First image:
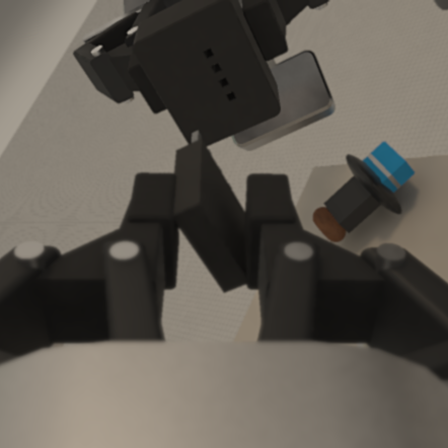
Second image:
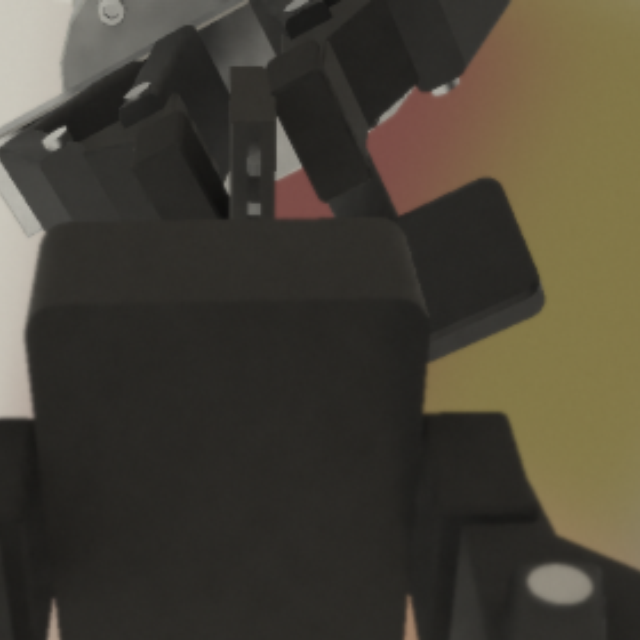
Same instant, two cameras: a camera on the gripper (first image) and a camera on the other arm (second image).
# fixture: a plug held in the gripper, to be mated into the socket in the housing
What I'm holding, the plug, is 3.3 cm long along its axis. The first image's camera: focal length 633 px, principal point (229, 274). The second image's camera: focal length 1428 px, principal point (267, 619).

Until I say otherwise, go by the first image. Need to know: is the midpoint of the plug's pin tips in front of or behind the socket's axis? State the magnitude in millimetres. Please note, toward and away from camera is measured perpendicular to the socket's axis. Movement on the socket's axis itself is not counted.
In front, 6.0 mm
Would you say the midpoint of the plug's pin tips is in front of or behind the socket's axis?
In front
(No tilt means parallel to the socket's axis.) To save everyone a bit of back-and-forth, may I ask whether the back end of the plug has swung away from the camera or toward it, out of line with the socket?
Toward
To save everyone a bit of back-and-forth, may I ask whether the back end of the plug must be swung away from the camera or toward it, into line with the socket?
Away
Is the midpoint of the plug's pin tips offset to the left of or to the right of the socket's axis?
Left
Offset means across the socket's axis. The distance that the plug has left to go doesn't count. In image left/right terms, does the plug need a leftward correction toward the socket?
No
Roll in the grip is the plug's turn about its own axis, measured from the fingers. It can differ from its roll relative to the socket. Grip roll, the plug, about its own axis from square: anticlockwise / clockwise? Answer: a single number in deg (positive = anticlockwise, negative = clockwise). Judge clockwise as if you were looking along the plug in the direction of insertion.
28.0
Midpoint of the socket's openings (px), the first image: (220, 75)
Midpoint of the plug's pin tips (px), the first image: (212, 161)
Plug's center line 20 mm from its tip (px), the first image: (212, 211)
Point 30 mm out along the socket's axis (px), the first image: (220, 125)
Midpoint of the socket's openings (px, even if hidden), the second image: (266, 416)
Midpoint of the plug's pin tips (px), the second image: (254, 227)
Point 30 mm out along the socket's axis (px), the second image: (253, 277)
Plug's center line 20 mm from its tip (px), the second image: (251, 172)
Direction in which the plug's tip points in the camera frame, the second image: [0.02, 0.61, -0.79]
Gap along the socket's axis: 57.5 mm
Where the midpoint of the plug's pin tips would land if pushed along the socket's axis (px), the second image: (277, 471)
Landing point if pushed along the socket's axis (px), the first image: (214, 56)
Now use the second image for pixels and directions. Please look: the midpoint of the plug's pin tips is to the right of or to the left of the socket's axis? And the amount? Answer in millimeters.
Right, 0.6 mm
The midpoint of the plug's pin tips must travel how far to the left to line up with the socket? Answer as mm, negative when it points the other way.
0.6
